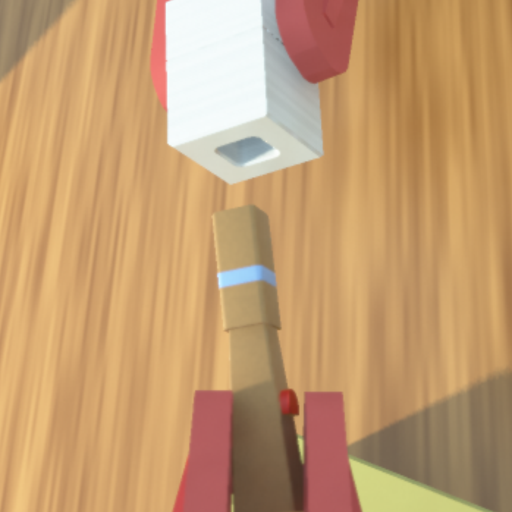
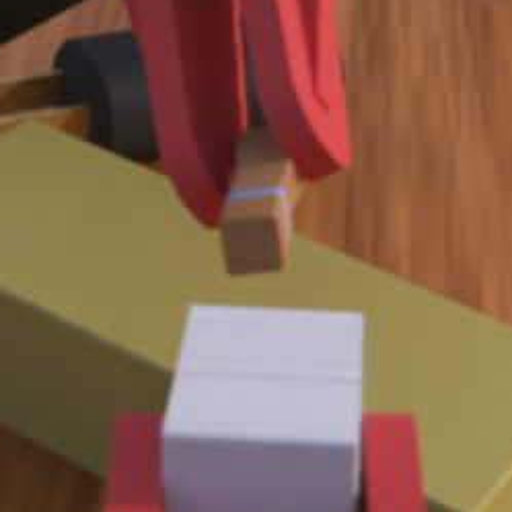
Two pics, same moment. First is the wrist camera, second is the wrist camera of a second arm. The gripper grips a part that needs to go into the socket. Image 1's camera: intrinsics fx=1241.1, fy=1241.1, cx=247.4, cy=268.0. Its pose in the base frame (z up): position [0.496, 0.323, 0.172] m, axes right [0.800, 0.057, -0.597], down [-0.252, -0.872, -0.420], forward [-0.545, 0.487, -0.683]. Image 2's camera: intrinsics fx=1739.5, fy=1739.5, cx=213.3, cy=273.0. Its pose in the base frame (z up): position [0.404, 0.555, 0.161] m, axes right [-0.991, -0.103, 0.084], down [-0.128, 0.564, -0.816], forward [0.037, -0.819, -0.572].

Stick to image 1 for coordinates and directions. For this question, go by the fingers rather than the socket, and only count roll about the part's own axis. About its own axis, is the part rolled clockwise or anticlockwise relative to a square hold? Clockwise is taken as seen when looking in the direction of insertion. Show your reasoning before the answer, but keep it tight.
Across its tip, its midline runs from (219, 218) to (261, 209)
Square in the fingers, that would run from (217, 216) to (263, 211)
So it's rolled about 20° anticlockwise
So: Anticlockwise

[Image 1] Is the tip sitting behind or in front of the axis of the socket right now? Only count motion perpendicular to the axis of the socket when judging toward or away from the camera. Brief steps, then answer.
Image 1: tip at (240, 213), socket at (247, 152)
Image 2: tip at (251, 246), socket at (274, 382)
Let g be the gap along the axis, d the offset away from image 1's camera, and s the offset to the right in image 1
s ≈ -1.3 mm
In image 1 it looks 8.1 mm out along the axis: 0.89 g + 0.45 d = 8.1
In image 2 it looks 13.4 mm out along the axis: 0.48 g - 0.72 d - 0.5 s = 13.4
Solving: g = 13.5 mm, d = -8.7 mm
So: In front

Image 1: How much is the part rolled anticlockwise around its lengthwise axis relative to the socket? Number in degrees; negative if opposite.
-10

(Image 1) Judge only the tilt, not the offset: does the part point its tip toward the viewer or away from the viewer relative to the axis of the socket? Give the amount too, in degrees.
Toward, 7 deg

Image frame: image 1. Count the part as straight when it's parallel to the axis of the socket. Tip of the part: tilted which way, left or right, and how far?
4° to the left

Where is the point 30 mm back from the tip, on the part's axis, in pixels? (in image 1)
(264, 440)

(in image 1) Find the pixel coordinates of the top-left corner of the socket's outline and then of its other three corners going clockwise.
(213, 149), (255, 136), (280, 154), (239, 167)

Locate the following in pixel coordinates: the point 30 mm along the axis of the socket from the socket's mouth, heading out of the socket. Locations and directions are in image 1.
(256, 352)

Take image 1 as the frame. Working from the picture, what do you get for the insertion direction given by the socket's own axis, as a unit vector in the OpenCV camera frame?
[-0.04, -0.93, 0.37]

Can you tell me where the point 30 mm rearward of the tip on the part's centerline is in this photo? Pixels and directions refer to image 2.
(270, 172)

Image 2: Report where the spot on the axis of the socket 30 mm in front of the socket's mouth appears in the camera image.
(290, 253)

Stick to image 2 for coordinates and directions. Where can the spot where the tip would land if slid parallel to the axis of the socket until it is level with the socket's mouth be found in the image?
(241, 304)

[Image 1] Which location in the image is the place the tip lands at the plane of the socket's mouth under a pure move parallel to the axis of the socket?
(236, 123)

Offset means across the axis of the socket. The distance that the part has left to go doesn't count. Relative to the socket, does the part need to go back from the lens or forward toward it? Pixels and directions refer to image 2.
Back from the lens, 7.8 mm.

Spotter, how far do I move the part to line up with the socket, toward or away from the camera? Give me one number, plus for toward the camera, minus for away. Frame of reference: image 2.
-7.8 mm
